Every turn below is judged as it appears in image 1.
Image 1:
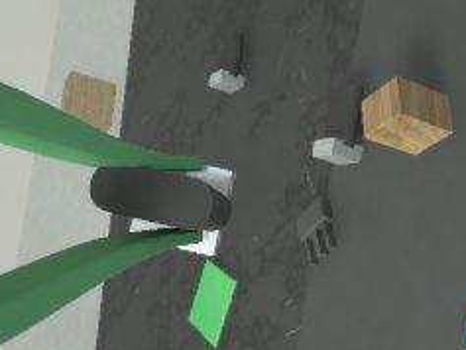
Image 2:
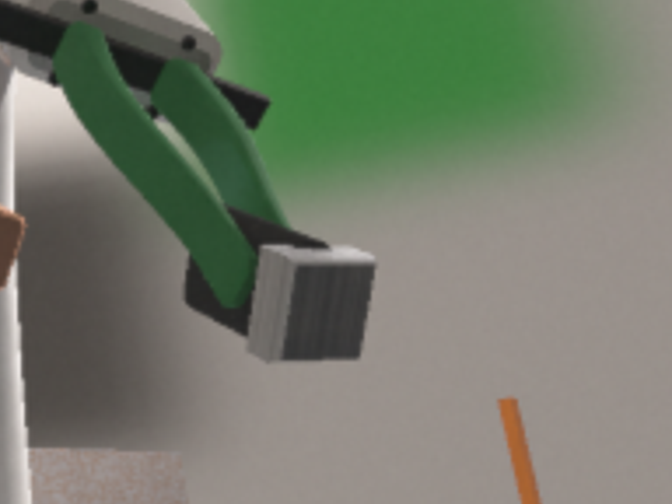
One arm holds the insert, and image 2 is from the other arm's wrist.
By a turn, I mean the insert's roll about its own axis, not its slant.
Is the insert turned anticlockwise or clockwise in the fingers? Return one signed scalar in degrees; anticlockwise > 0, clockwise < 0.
-13.1

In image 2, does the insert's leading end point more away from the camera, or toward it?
toward

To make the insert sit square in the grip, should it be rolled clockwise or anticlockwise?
anticlockwise
